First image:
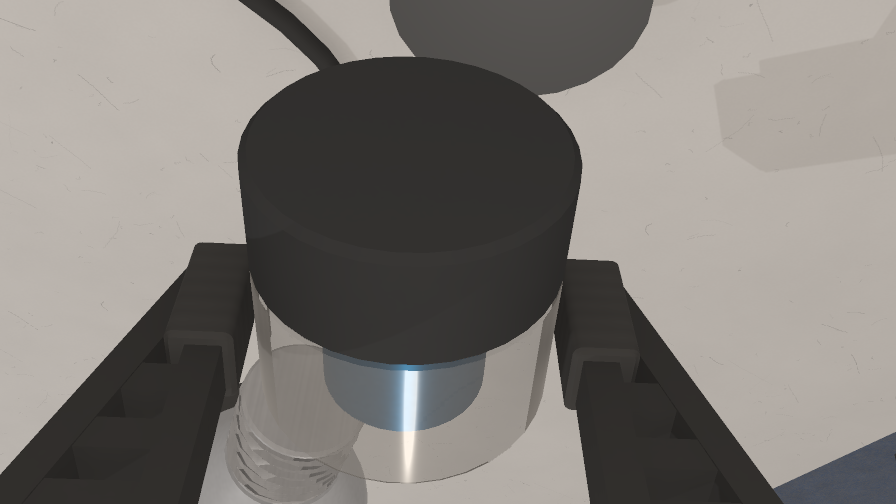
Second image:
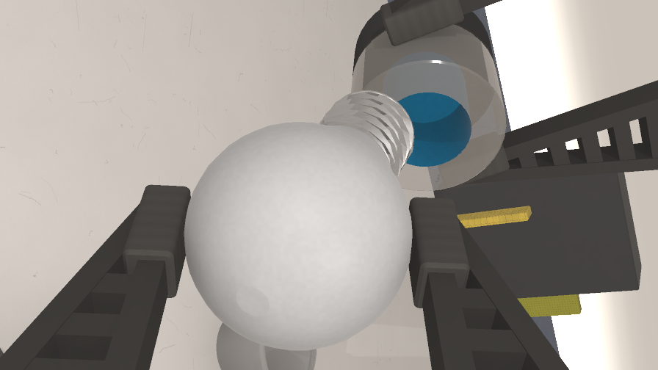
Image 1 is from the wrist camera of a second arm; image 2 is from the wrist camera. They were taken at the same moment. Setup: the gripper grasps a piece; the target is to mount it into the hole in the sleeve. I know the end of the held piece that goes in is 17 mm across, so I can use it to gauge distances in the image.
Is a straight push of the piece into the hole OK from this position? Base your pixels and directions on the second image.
Not yet. Tilt the piece's tail end 14° right and 10° away from the camera, pivoting on its leading end. Move the piece 11 mm right and 10 mm away from the camera. Then slide it straight in.
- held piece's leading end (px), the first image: (305, 397)
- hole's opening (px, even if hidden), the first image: (404, 367)
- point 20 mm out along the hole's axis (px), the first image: (400, 470)
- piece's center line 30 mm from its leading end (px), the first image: (272, 487)
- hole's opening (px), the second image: (426, 130)
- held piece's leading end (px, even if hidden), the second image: (371, 131)
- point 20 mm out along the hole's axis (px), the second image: (429, 191)
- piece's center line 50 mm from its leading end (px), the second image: (261, 289)
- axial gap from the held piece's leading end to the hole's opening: 15 mm
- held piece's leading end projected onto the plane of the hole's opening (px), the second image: (373, 90)
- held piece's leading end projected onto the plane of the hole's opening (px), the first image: (299, 319)
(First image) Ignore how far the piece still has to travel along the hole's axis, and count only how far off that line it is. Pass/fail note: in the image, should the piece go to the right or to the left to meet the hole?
To the right
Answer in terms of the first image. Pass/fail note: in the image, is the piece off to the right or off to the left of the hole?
Off to the left
